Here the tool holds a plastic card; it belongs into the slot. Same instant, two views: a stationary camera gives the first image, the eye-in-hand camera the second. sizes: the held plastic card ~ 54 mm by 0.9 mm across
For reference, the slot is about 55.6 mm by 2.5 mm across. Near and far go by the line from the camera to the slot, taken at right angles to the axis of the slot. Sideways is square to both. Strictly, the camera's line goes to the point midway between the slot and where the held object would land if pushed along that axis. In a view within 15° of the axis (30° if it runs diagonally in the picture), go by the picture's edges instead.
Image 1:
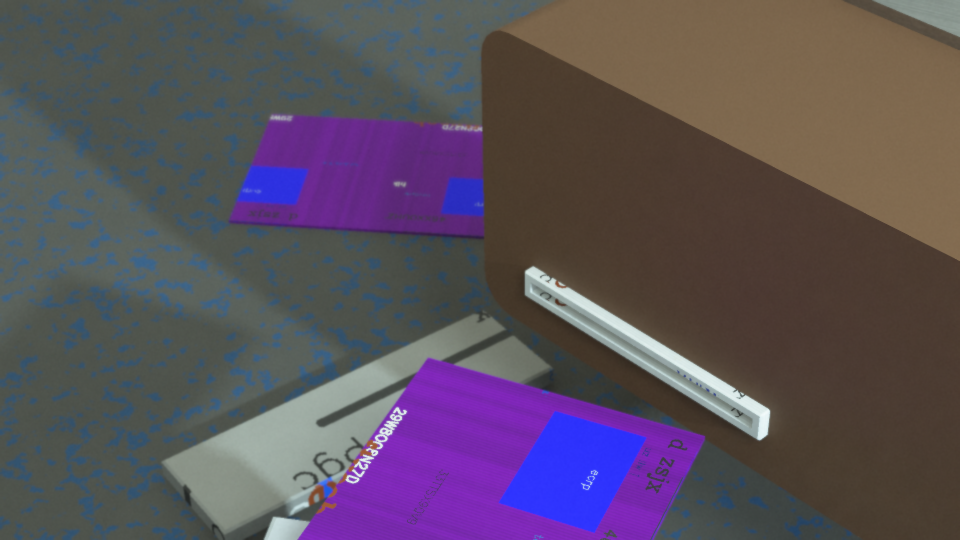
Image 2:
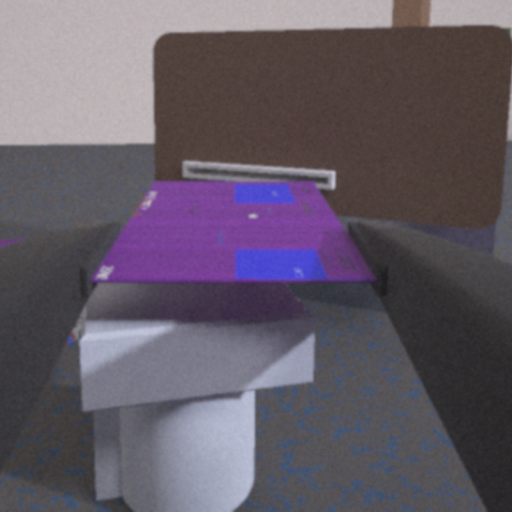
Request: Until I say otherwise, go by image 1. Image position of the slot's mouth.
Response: [635, 352]
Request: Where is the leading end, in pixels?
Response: [562, 396]
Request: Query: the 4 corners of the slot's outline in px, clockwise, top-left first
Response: [530, 282], [752, 418], [751, 429], [530, 292]
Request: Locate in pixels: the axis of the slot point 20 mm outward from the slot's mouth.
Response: [561, 402]
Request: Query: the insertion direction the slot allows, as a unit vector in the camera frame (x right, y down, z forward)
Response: [0.73, -0.43, 0.54]
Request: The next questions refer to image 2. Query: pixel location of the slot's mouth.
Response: [254, 175]
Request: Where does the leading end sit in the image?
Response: [234, 182]
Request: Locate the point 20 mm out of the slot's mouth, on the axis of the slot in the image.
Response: [234, 185]
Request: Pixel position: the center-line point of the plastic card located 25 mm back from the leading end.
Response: [234, 201]
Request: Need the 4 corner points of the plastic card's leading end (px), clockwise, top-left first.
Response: [158, 181], [309, 181], [309, 184], [158, 184]
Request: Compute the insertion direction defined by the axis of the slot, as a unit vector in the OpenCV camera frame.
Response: [0.37, -0.14, 0.92]
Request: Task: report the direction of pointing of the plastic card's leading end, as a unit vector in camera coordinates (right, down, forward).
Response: [0.00, -0.18, 0.98]
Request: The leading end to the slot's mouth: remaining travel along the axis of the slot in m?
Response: 0.0191 m
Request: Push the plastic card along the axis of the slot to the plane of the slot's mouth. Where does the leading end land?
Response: [253, 173]
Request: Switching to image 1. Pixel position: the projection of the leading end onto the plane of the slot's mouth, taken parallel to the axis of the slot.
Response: [634, 348]
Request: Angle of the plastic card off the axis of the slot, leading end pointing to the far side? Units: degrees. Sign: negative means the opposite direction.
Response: +13
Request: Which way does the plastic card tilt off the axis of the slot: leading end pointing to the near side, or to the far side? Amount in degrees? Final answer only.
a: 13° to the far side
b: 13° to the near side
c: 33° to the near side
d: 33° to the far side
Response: a
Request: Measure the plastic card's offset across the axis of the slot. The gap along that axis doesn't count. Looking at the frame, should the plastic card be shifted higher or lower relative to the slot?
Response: Lower
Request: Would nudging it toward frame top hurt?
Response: Yes
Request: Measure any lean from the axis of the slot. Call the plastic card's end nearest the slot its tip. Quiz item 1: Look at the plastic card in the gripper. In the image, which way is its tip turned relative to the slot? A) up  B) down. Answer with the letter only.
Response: A
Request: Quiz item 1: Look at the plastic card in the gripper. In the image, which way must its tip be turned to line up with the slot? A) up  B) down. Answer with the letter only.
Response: B
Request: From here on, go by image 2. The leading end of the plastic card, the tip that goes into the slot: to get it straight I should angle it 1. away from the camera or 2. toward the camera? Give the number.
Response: 2
